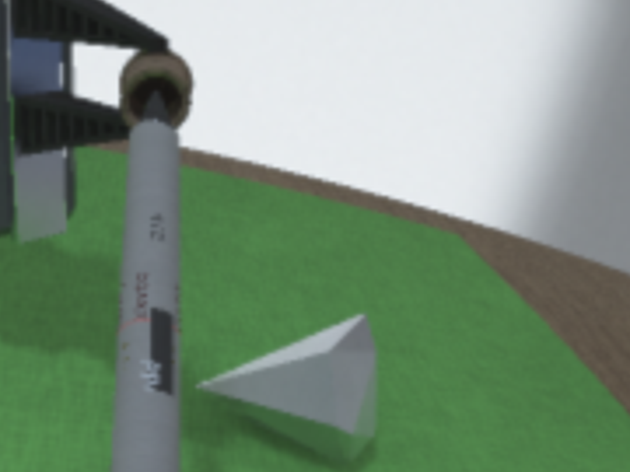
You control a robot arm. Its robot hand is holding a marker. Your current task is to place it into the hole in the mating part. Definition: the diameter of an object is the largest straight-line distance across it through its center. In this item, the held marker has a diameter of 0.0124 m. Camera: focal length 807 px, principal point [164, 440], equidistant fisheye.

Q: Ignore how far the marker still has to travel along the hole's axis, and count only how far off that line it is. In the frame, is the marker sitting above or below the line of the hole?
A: Above
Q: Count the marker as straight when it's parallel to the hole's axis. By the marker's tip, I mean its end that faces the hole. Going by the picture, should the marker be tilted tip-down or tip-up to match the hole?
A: tip-down
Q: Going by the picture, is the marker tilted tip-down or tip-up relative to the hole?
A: tip-up
